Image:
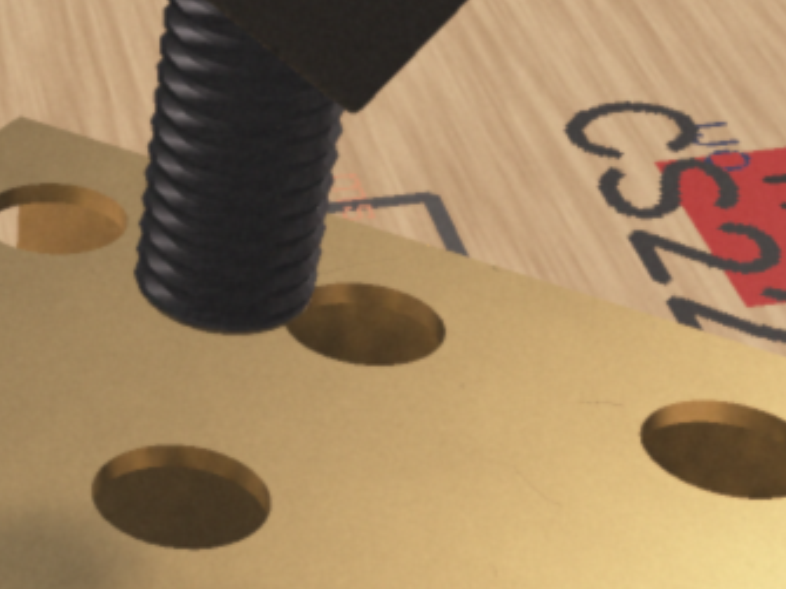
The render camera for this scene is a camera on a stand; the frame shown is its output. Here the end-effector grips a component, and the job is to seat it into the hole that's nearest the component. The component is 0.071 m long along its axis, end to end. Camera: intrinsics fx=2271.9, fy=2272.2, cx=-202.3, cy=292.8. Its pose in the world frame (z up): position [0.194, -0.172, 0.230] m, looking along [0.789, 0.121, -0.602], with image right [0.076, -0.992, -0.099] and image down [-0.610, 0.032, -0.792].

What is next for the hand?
Tilt the component's rear end 5° farther from the camera, pivoting on its tip. Shift the component 3 mm left and 4 mm closer to the camera. Then slide it straight in.

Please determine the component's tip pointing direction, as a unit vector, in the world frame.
[-0.03, 0.10, -0.99]

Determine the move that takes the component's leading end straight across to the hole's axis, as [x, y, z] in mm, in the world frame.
[-3.3, 2.9, 0.6]

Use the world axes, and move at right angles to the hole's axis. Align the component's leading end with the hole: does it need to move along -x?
Yes

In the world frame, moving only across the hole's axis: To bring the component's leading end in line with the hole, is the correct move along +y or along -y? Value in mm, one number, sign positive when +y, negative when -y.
3

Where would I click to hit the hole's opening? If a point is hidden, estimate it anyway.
(180, 495)

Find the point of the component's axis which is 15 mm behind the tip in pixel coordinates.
(239, 172)

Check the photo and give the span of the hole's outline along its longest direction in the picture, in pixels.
181

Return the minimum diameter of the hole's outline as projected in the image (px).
104

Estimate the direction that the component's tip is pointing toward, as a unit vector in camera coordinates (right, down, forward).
[0.00, 0.81, 0.59]

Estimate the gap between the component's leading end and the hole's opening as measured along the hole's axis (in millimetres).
26

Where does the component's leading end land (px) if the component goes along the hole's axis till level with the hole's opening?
(204, 479)
